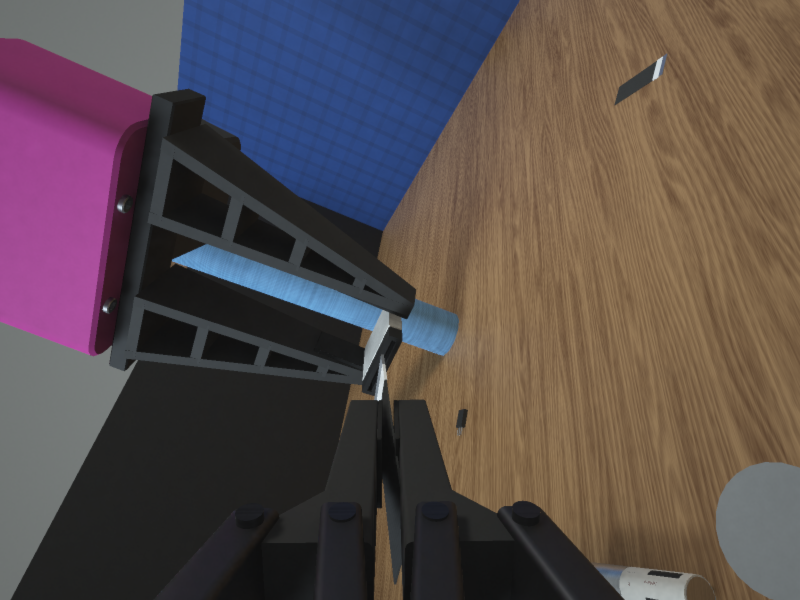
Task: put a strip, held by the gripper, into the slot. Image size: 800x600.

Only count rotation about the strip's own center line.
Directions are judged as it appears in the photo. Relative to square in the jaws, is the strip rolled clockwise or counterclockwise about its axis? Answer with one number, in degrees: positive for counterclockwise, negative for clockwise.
-7
